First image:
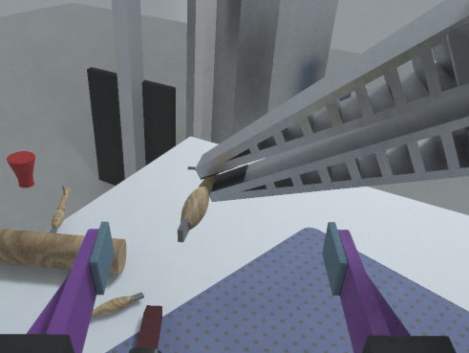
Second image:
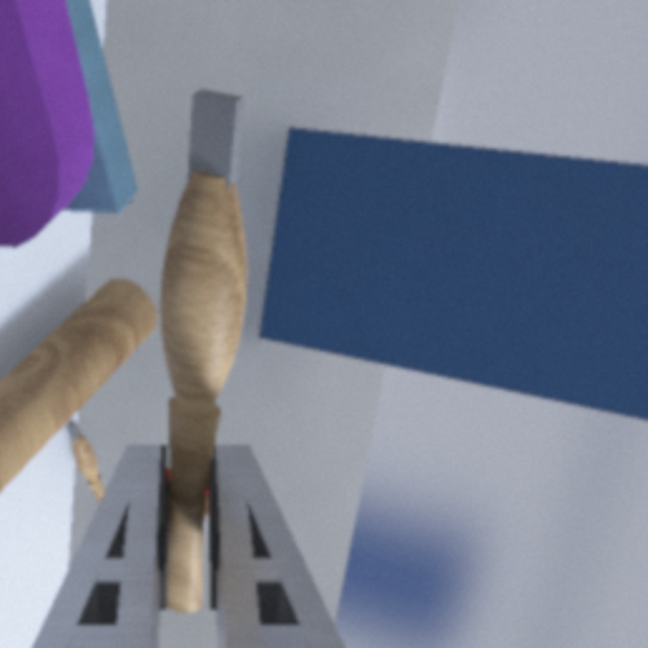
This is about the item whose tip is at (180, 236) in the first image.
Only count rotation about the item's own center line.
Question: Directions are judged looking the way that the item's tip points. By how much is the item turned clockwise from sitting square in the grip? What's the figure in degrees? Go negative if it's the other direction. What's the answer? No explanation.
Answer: -24

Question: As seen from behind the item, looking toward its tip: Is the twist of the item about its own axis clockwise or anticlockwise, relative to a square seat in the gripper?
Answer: Anticlockwise

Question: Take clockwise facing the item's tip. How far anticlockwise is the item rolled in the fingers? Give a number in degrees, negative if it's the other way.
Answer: -24

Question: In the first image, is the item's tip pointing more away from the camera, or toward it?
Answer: Toward
